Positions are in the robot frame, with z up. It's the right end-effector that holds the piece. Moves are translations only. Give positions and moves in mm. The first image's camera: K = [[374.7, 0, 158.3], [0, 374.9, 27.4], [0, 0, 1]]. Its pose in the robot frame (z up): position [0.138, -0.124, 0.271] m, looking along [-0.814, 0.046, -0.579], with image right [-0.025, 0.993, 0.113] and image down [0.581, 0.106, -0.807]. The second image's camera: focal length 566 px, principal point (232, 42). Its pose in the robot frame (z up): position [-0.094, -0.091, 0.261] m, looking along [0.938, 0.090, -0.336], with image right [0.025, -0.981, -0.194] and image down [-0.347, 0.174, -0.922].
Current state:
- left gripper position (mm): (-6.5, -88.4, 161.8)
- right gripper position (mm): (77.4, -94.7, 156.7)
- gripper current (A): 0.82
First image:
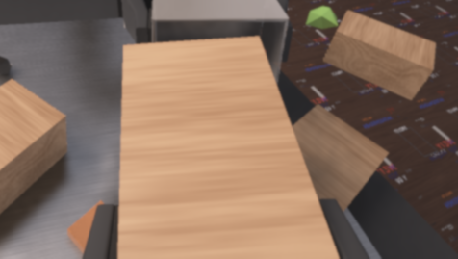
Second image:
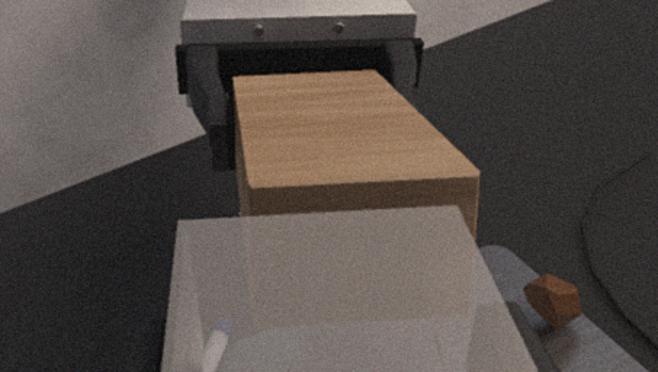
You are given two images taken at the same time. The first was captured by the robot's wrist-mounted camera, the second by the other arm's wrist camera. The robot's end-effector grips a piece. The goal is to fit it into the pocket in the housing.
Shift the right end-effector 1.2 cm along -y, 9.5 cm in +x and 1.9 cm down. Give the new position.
(172.4, -106.7, 137.7)
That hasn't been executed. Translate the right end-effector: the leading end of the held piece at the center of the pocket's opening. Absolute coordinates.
(69.8, -82.4, 157.6)
